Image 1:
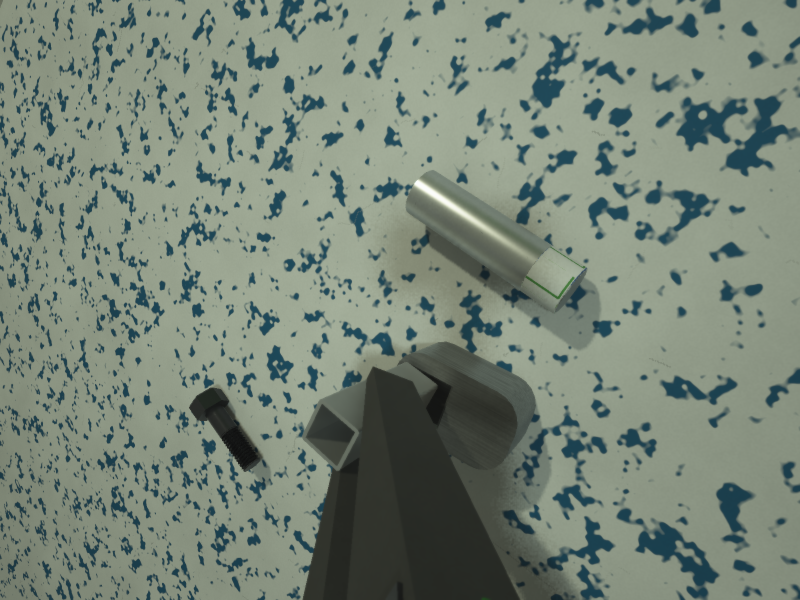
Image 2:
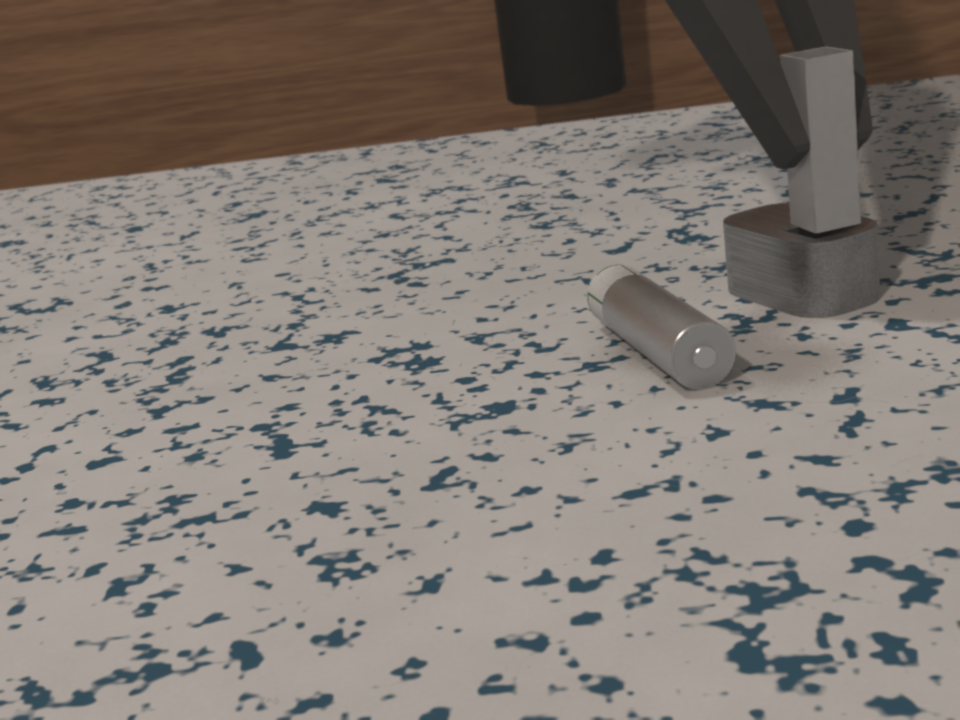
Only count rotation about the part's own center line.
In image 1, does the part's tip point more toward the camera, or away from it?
Away
